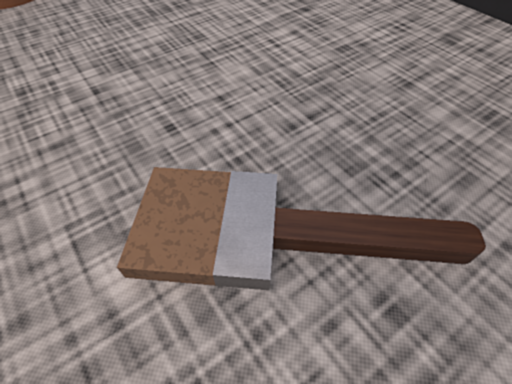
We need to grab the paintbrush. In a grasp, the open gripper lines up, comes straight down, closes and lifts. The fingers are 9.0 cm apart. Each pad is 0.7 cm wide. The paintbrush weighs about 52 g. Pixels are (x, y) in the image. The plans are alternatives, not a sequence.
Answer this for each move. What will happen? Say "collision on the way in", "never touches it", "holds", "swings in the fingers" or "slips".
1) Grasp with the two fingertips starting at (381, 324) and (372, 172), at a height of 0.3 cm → holds
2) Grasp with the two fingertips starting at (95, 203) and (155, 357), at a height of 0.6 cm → slips
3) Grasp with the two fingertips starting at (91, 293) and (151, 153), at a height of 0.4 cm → never touches it
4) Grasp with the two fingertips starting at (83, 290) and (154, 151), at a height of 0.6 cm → never touches it
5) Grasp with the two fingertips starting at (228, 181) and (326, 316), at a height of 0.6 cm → collision on the way in
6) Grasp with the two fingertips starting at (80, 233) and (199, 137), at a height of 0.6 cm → slips
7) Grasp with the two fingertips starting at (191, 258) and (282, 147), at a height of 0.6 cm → collision on the way in
